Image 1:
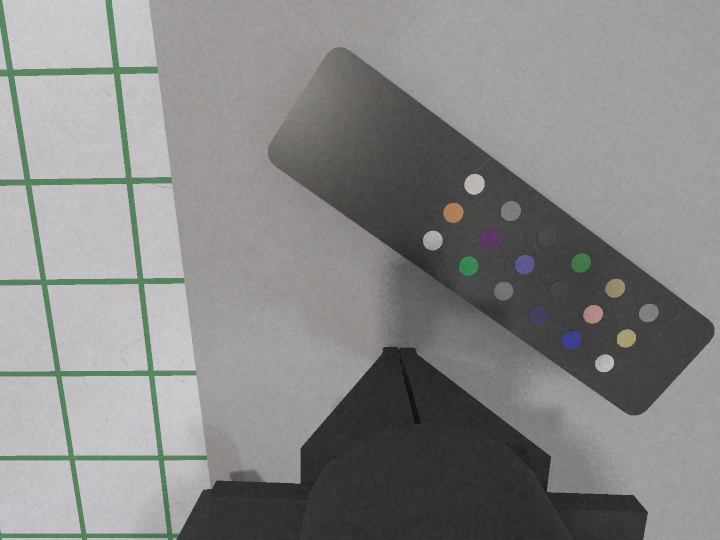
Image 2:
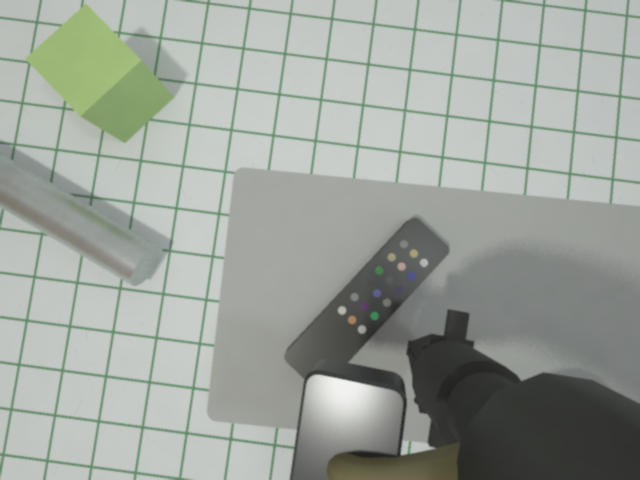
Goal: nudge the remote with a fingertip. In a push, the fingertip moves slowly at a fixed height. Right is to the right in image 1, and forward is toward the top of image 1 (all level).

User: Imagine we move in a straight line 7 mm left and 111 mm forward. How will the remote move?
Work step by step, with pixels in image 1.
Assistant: The push goes from (398, 367) to (383, 64).
In image 1, it goes mostly up.
The center of mass is at (491, 241).
The push's line passes left of the center of mass.
Pushing up, left of the center of mass, turns it clockwise.
Answer: It slides, and turns clockwise by about 30° (seen from above).

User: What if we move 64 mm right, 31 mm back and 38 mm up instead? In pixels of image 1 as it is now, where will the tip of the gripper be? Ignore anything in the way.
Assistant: (604, 510)

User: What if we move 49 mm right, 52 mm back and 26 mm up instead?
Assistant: (539, 534)
